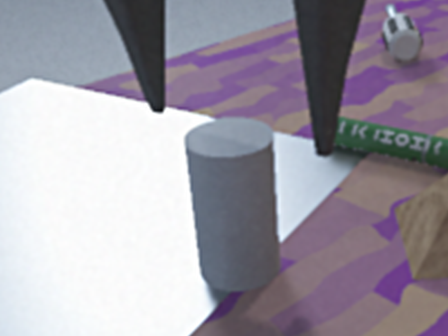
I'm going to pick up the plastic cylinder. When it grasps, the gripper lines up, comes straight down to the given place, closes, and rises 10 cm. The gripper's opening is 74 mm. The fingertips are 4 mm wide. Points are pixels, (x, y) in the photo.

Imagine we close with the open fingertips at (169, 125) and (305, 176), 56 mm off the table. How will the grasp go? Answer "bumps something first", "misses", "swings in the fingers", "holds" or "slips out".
holds
